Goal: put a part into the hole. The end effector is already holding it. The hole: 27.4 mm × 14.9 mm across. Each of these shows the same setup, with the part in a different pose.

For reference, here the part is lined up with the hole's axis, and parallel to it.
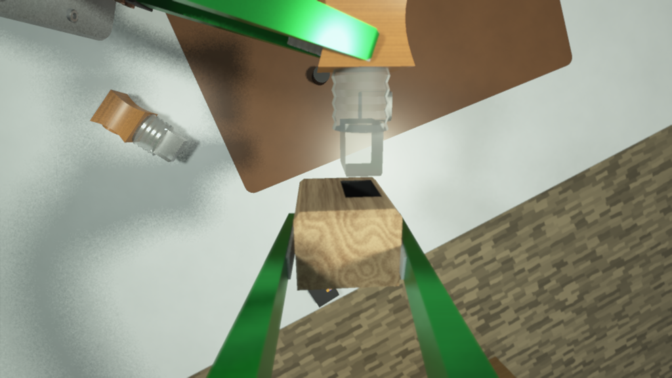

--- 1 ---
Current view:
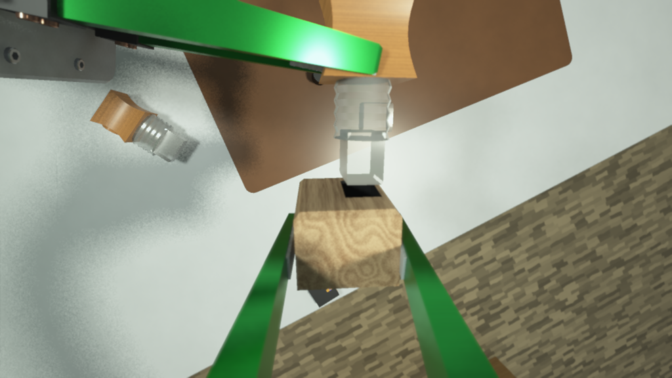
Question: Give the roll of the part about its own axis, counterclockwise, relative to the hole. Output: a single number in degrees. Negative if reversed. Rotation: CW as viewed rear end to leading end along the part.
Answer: 2.0
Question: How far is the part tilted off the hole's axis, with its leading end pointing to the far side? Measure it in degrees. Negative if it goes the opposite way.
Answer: -3.6
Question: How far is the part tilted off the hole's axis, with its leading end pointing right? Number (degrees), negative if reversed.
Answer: -1.3
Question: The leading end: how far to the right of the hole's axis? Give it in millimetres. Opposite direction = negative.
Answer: 0.0
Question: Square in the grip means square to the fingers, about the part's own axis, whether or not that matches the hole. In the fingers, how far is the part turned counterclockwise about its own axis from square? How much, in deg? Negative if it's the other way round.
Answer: 0.0
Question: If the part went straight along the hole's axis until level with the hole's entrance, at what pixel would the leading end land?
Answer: [359, 188]
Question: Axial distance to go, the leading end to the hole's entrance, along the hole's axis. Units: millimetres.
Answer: 4.1 mm

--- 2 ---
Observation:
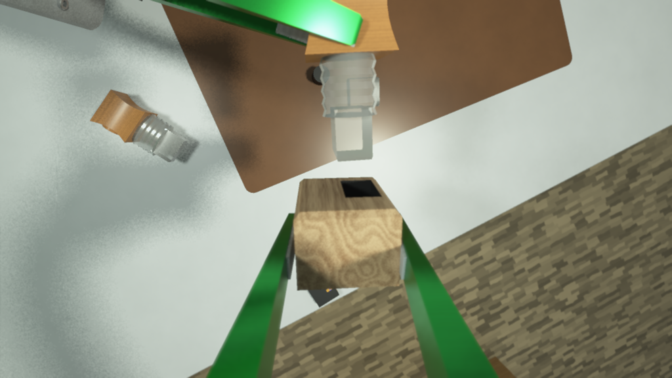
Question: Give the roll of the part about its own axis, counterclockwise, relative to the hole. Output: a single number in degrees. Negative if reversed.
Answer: 0.8
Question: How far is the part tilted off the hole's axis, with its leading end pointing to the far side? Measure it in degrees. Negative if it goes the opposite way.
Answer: 0.3
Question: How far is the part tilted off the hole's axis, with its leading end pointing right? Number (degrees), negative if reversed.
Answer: 2.4
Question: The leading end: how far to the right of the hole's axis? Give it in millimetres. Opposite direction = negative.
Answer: -3.7
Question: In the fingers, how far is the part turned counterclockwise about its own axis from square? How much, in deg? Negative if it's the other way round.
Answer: 0.0
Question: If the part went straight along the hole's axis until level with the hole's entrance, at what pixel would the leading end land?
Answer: [351, 184]
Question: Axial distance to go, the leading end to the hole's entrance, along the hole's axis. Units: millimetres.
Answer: 13.7 mm

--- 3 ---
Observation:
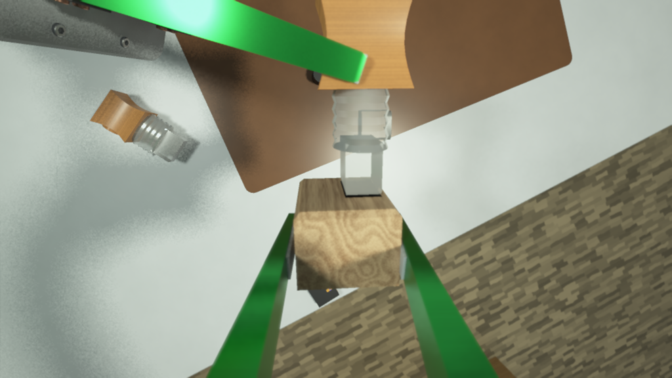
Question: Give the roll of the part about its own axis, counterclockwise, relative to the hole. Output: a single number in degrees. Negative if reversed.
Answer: 0.0
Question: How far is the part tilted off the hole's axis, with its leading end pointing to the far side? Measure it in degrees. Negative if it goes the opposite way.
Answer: 0.0
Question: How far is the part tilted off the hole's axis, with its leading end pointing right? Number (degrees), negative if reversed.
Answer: 0.0
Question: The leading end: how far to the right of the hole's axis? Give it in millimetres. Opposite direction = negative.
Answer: 0.0
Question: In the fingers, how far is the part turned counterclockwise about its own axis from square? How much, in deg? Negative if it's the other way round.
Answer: 12.7
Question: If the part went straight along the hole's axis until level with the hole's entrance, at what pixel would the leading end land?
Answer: [359, 188]
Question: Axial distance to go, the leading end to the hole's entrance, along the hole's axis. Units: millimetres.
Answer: 0.9 mm

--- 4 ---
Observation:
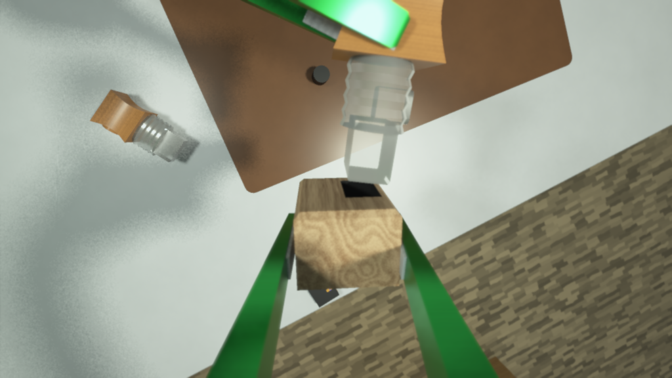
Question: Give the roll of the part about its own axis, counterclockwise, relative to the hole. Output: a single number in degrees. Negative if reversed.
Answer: -2.1
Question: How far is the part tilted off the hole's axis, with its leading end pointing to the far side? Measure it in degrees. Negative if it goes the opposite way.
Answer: -0.6
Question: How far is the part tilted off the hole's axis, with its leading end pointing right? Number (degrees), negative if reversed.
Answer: -7.6
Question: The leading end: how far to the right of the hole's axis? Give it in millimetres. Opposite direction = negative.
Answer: 1.9
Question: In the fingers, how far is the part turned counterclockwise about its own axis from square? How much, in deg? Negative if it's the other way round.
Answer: 0.0
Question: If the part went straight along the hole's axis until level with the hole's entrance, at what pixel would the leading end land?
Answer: [363, 200]
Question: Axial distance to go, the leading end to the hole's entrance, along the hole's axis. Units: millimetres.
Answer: 10.4 mm

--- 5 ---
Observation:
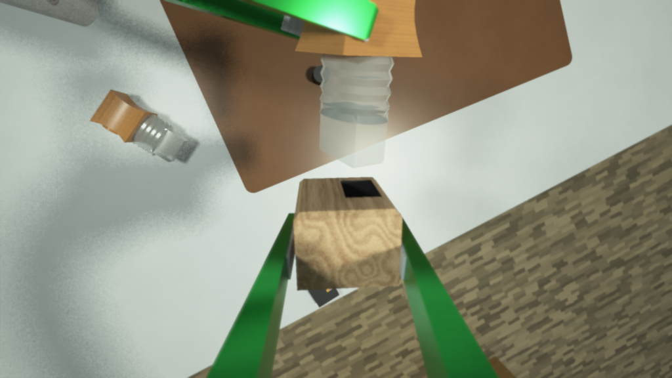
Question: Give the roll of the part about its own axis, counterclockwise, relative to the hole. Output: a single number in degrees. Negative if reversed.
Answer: 27.8
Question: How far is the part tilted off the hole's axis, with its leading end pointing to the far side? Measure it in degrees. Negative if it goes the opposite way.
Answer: 7.1
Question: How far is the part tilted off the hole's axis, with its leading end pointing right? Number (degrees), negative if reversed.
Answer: -3.4
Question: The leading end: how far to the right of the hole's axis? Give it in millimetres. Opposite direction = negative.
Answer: -4.1
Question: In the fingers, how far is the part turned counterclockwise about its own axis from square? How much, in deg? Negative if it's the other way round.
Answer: 27.9
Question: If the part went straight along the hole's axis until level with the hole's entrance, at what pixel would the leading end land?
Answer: [349, 188]
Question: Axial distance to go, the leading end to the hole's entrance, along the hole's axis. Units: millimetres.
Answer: 14.1 mm

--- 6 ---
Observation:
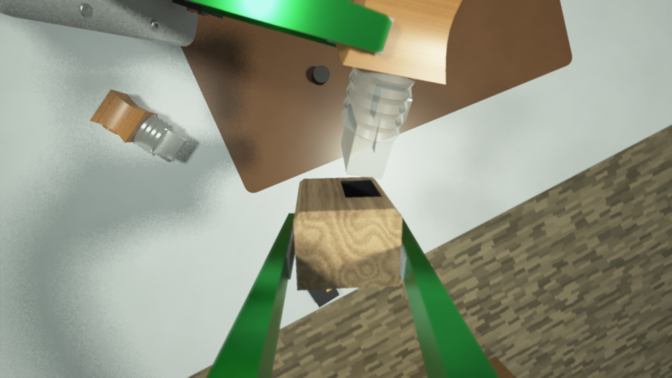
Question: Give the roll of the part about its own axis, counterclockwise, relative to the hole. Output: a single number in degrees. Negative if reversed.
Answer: 1.4
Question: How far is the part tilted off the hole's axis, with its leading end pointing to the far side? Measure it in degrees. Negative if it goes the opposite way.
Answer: 15.0
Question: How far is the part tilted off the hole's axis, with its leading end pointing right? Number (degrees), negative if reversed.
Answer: -12.7
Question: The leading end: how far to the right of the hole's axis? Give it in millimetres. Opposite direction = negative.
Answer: 0.0
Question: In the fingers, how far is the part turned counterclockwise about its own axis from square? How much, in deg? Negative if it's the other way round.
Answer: 24.0
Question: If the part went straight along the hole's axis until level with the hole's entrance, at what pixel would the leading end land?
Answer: [359, 189]
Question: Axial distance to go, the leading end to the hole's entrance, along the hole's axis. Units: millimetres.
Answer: 12.3 mm

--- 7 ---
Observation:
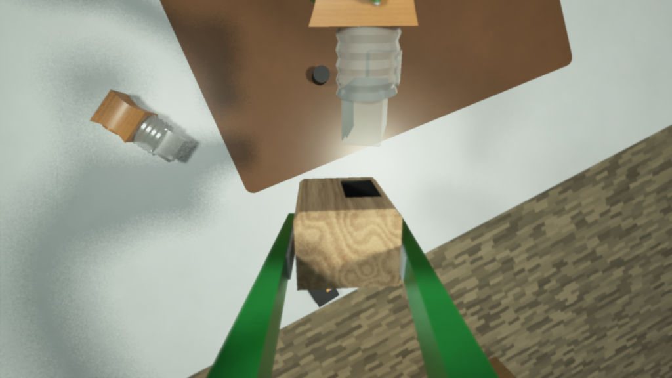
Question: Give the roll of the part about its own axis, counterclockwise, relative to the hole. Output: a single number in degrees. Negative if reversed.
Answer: -16.0
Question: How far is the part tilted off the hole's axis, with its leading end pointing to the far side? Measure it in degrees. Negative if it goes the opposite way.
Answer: 10.9
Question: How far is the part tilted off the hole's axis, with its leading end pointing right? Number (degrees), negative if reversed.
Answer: -0.7
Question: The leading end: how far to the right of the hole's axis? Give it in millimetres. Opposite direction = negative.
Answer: 2.5
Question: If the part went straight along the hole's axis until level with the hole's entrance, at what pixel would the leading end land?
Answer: [365, 190]
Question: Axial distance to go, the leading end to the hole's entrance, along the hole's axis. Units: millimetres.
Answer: 23.4 mm
